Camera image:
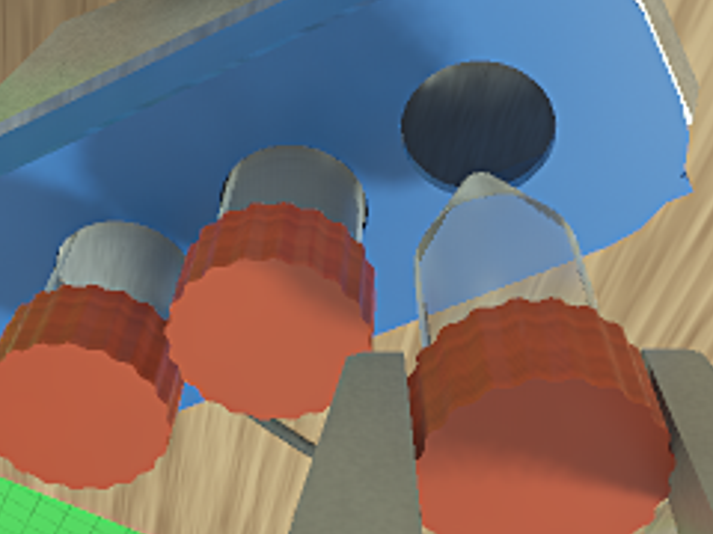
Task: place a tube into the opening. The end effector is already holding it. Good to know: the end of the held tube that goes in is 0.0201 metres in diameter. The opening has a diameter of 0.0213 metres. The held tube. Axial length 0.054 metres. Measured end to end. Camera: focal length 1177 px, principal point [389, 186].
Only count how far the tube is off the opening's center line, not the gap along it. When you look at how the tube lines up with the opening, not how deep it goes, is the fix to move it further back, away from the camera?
No

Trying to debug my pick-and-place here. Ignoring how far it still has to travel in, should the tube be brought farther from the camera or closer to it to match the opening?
Closer

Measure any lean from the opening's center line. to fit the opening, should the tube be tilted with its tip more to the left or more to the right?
right
